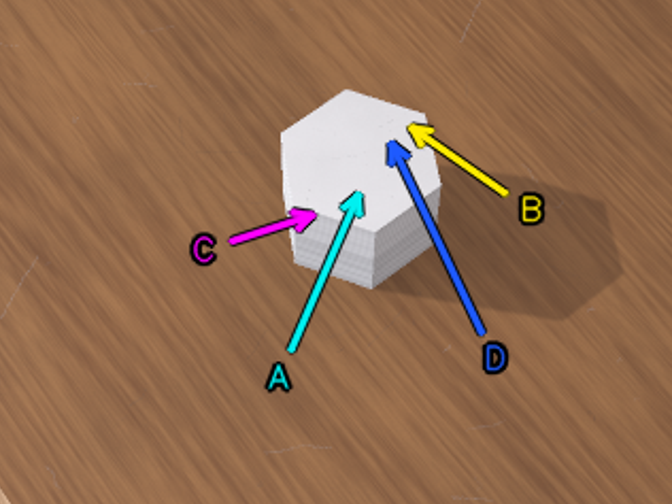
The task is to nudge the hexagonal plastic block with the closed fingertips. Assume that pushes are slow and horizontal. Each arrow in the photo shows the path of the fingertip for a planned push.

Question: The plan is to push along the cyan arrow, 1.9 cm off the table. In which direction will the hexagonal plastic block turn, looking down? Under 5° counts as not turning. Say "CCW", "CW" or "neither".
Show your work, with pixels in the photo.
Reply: The push goes from (291, 349) to (358, 195).
In the photo, it goes mostly up.
The center of mass is at (359, 189).
The push's line passes through the center of mass.
Pushing up, through the center of mass, slides it with almost no turn.
Answer: neither
